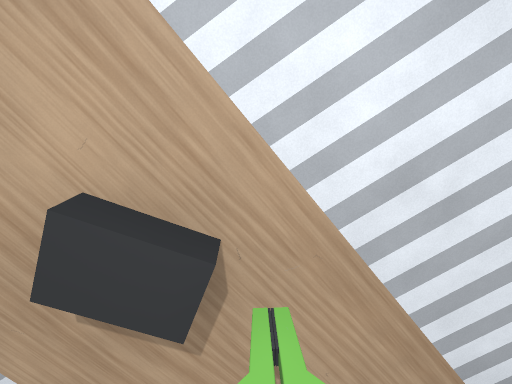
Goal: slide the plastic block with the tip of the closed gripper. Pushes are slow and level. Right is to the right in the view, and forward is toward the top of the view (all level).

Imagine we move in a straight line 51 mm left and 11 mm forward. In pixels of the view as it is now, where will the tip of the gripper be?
[162, 299]

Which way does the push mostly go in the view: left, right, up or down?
left

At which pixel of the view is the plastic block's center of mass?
[132, 268]

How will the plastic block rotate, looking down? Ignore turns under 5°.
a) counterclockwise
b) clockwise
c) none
b
